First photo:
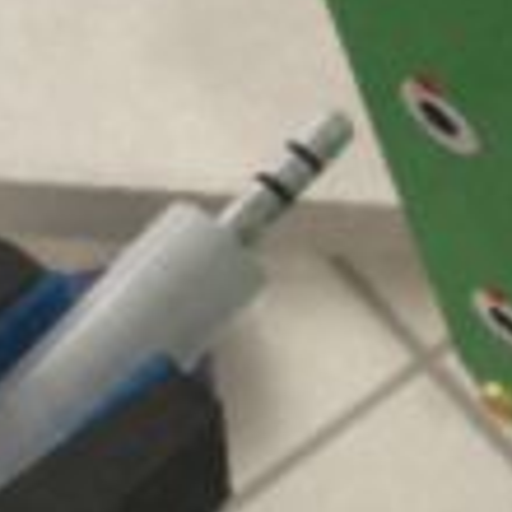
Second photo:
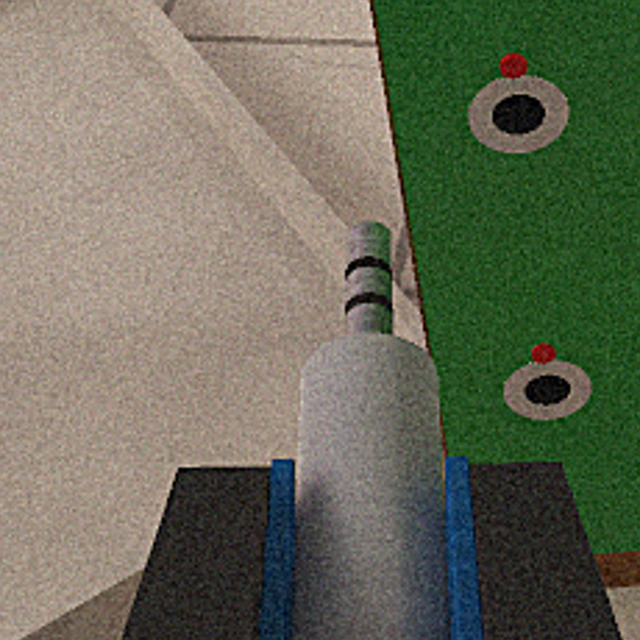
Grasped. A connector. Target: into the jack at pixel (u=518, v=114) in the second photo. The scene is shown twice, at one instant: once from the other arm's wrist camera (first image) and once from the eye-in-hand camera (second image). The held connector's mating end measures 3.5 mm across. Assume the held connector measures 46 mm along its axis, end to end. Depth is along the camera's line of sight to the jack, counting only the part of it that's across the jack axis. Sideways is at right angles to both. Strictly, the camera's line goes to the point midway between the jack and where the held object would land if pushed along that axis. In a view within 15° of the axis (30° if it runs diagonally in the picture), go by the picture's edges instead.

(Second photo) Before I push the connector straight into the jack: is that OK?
No. Shift the connector 12 mm right and 11 mm towards the camera. Then slide it straight in.
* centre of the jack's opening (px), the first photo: (439,118)
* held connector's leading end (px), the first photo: (342,118)
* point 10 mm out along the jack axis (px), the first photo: (349,213)
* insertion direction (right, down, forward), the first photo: [0.58, -0.68, 0.45]
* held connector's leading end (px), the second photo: (368,231)
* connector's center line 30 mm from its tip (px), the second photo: (371,590)
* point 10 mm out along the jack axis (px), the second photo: (532,210)
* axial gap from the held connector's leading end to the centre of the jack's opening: 0 mm
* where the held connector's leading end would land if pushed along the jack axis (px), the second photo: (368,230)
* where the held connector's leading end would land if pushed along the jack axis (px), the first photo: (344,117)
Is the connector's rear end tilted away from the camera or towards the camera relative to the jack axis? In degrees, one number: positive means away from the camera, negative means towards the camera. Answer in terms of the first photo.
1
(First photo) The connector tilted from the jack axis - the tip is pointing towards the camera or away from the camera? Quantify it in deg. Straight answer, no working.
towards, 1°
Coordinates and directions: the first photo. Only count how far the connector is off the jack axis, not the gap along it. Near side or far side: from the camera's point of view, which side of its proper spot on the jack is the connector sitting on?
Far side
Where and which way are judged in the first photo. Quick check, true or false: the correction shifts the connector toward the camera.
True
